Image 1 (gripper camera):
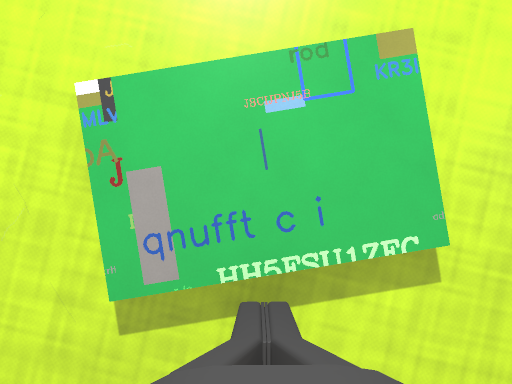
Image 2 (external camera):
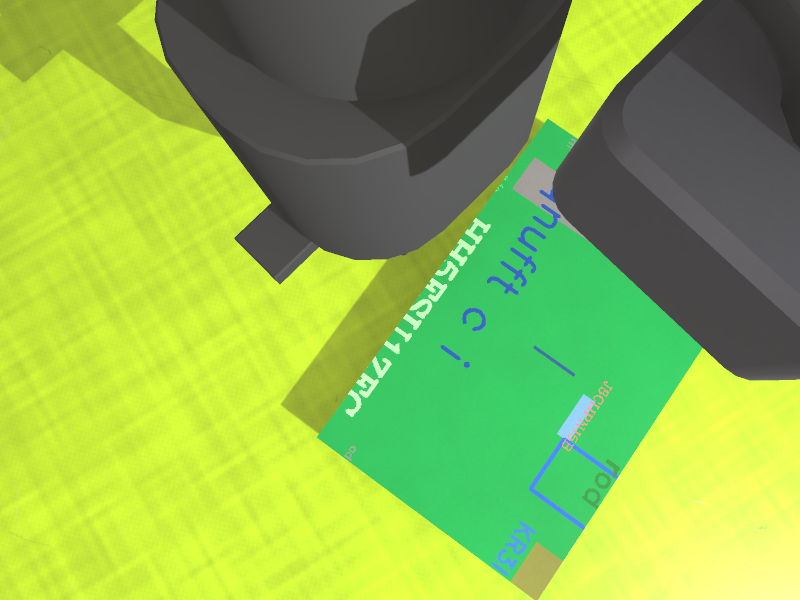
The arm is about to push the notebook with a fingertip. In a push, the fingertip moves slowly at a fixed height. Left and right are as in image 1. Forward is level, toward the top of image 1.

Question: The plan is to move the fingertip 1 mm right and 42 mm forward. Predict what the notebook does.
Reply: It slides along with almost no turn.
